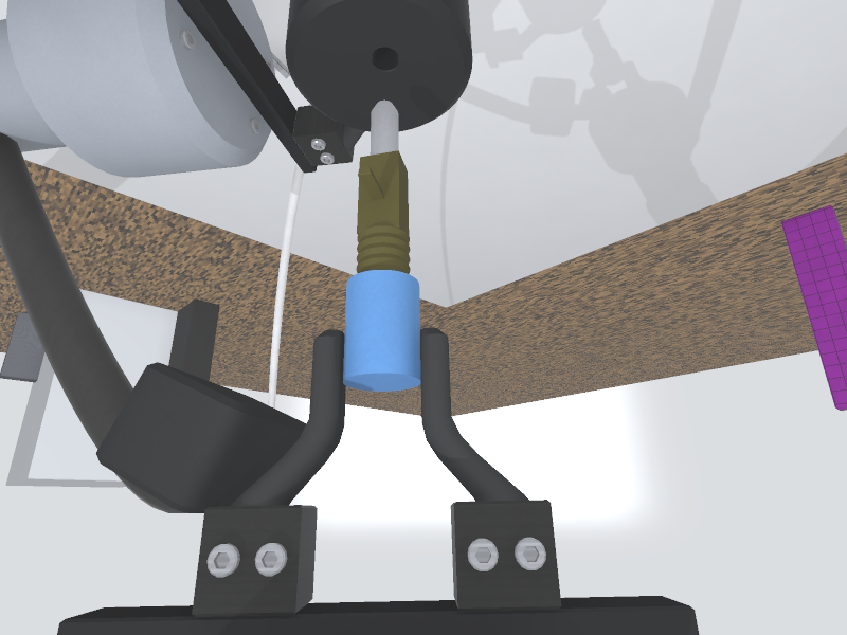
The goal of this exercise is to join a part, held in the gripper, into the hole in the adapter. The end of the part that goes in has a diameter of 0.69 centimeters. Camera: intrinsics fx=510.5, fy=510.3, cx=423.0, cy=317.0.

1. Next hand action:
It's lined up and straight, so push it straight in.

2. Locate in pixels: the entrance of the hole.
[385, 59]

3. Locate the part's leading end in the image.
[384, 106]

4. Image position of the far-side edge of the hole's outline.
[385, 71]

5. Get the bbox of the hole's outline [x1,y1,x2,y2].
[371, 47, 399, 70]

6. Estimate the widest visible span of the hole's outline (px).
28 px

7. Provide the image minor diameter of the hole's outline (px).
23 px

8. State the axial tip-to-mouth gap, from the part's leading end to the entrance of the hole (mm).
16.1 mm

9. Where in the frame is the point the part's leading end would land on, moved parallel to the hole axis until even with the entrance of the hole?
[385, 59]

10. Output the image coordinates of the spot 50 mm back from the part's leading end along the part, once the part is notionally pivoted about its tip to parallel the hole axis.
[383, 286]
